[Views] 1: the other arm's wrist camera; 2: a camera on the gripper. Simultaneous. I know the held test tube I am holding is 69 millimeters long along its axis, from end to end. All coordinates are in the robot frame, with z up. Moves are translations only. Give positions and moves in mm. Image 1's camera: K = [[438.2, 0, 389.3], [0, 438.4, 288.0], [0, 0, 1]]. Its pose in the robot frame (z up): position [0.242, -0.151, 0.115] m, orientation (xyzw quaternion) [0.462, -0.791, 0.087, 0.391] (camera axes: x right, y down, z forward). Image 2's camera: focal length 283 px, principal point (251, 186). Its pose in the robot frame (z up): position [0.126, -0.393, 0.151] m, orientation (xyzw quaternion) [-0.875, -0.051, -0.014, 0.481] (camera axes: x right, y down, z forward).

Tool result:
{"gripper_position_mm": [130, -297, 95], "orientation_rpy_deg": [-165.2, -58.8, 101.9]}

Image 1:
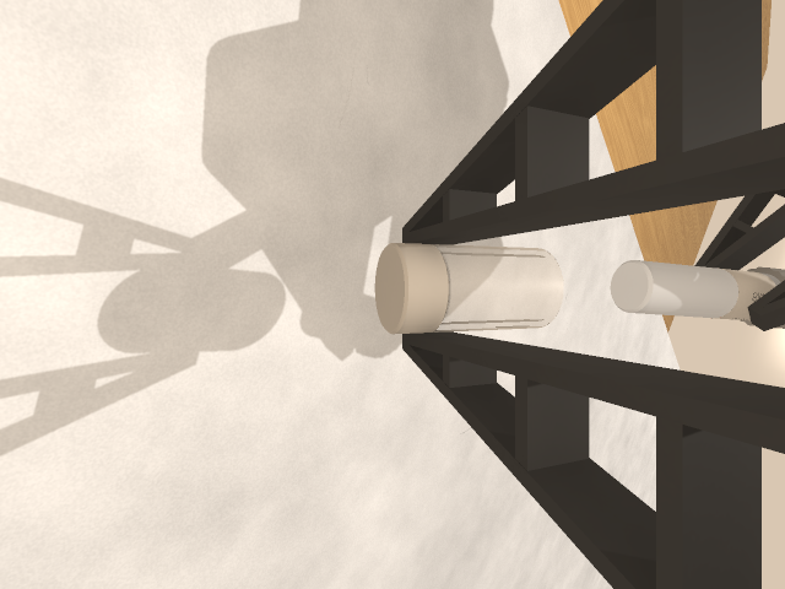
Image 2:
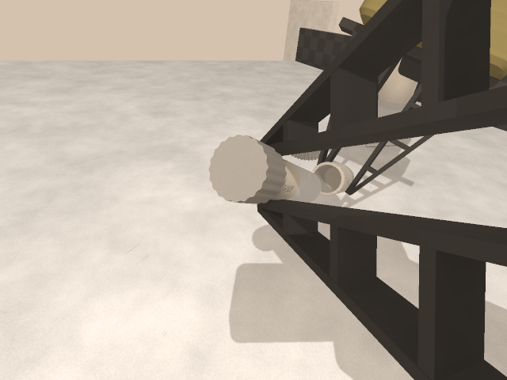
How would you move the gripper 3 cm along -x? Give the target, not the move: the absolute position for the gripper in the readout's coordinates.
[100, -297, 95]

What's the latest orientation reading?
[-165.2, -58.8, 101.9]
